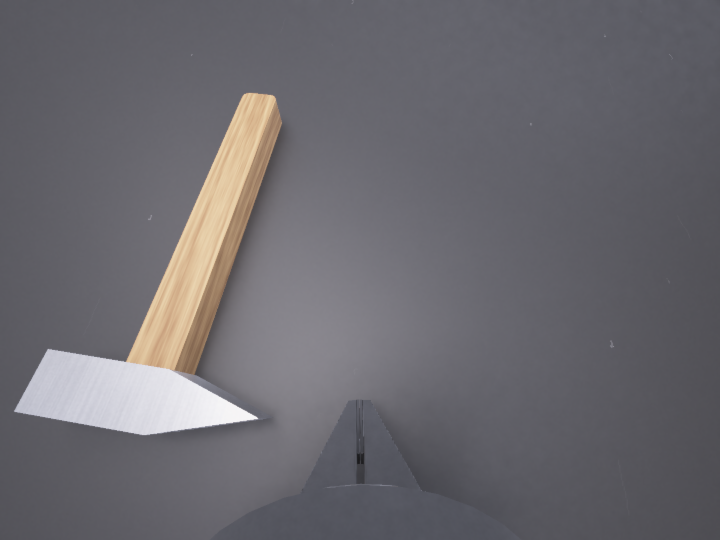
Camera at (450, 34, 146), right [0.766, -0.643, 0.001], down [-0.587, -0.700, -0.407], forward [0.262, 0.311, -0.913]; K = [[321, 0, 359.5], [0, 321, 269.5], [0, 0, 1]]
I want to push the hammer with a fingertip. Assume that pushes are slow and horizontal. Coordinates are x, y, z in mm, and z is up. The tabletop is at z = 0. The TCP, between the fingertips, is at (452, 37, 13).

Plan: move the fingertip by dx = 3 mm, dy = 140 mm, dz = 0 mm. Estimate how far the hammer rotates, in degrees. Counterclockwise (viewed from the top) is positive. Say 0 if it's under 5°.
19
